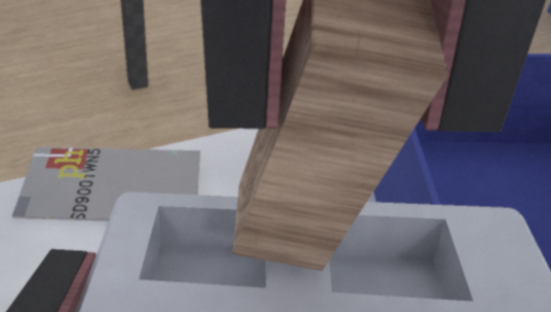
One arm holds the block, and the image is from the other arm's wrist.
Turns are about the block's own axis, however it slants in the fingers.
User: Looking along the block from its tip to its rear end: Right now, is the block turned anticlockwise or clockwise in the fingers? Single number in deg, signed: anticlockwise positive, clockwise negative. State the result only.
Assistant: 2
